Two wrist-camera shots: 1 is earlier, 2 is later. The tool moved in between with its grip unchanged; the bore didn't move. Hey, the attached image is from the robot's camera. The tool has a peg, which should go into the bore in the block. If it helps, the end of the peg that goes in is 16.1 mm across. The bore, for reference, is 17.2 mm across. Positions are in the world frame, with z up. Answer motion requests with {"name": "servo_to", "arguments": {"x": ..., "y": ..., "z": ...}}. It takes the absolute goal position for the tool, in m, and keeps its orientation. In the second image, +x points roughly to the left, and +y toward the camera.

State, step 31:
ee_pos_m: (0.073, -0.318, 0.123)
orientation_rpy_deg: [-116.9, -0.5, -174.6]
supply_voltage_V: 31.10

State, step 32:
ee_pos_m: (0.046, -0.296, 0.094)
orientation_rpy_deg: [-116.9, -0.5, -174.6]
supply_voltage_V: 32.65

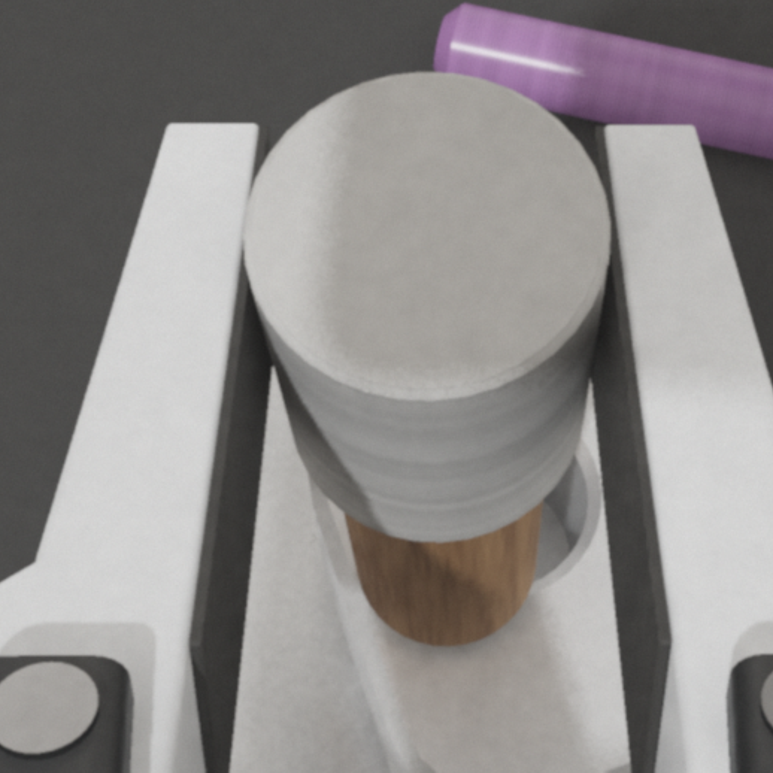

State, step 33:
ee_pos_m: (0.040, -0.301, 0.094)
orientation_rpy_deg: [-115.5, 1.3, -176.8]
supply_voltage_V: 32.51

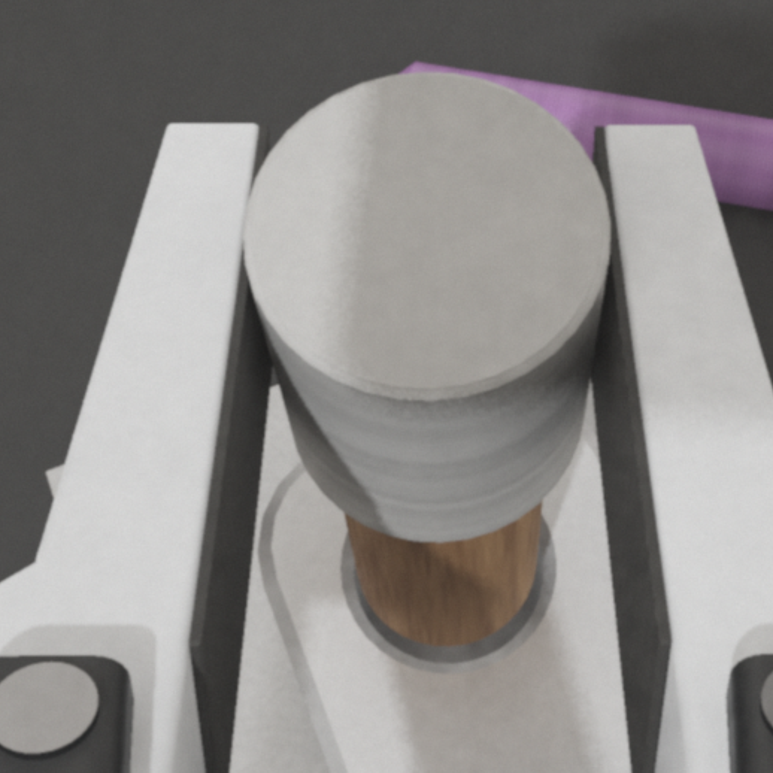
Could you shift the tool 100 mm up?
{"name": "servo_to", "arguments": {"x": 0.040, "y": -0.301, "z": 0.194}}
